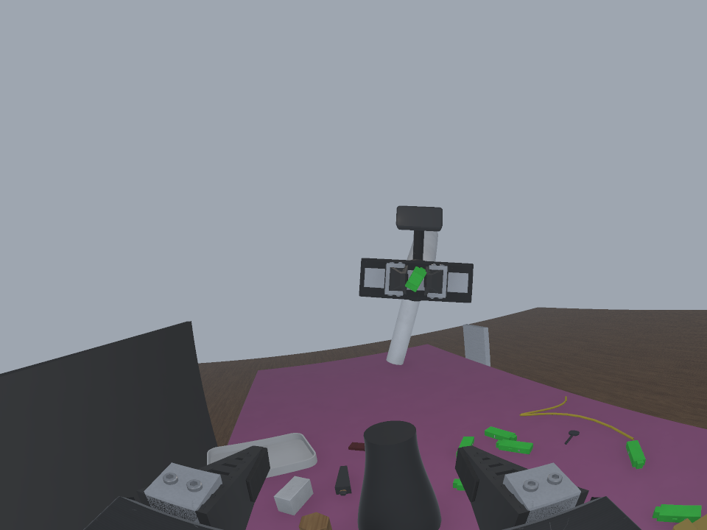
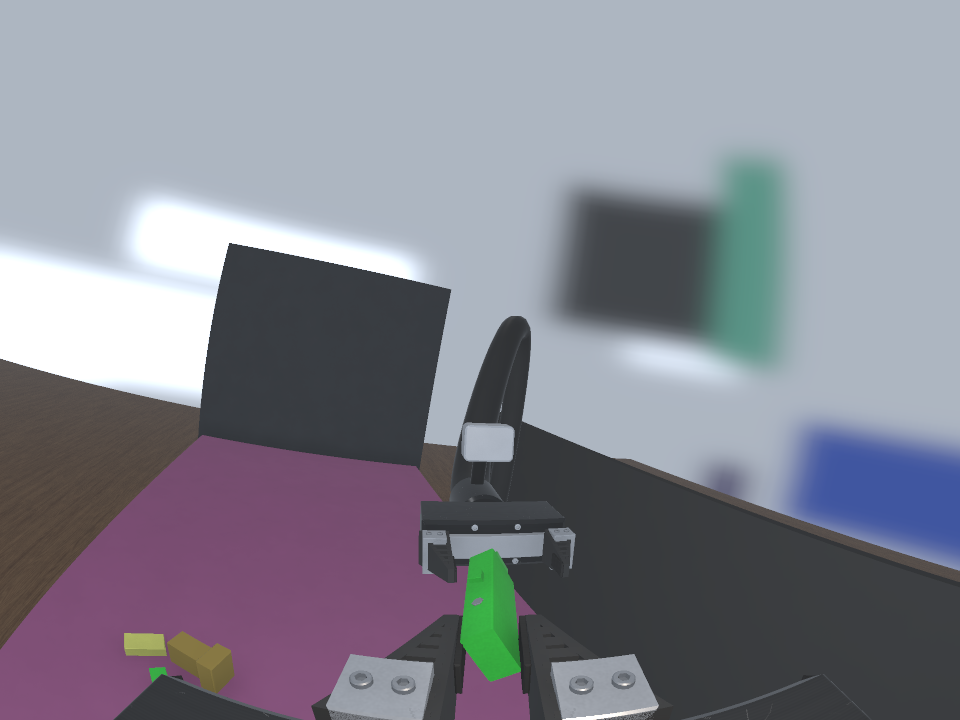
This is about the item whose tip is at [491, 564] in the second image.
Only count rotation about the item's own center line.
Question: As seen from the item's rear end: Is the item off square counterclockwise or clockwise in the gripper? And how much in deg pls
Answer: 27° counterclockwise
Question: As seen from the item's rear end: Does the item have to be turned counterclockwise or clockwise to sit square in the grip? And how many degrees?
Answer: 27° clockwise
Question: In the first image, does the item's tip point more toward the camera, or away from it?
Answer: Toward
